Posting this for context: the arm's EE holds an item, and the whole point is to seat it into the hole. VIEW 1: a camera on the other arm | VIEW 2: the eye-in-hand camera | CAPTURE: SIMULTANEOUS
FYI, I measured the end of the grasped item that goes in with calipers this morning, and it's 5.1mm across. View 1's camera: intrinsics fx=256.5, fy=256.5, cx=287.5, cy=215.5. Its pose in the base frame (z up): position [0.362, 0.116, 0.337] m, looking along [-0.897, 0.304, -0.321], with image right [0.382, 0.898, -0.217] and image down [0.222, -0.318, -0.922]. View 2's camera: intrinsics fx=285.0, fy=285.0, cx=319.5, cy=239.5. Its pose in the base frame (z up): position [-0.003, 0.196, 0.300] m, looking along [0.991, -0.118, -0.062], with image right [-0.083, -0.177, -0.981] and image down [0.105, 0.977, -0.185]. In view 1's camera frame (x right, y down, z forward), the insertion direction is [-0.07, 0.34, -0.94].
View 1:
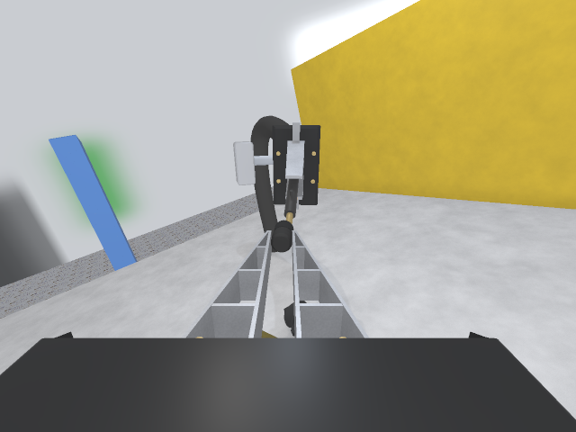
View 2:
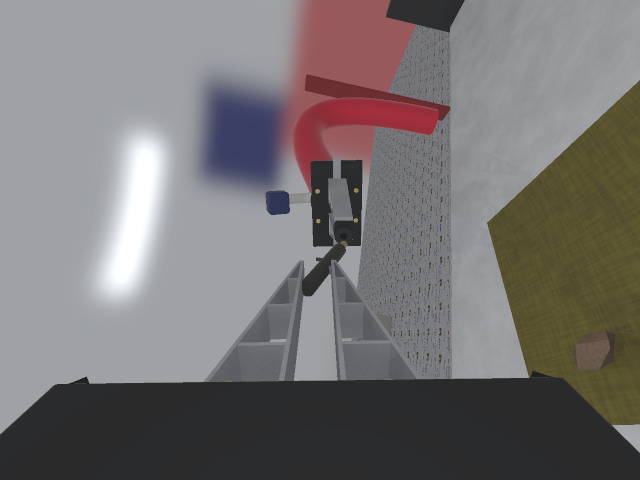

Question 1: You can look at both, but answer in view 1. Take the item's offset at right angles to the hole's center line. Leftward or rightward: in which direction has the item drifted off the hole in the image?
Rightward
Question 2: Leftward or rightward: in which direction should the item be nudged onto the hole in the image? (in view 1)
Leftward
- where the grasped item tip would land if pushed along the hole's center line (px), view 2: x=343, y=239
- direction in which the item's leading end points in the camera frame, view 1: [-0.08, 0.66, -0.74]
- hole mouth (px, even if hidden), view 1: x=284, y=228
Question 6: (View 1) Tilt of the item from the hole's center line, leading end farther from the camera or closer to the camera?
farther
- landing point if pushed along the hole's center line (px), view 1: x=288, y=228
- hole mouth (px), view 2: x=343, y=236
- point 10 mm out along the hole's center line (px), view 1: x=285, y=223
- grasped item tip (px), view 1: x=288, y=223
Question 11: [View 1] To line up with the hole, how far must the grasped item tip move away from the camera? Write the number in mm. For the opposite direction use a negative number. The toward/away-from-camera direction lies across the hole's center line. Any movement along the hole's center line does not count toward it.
0.8
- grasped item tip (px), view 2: x=344, y=244
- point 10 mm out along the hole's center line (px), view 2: x=344, y=241
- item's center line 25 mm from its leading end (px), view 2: x=331, y=258
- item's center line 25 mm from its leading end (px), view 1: x=291, y=202
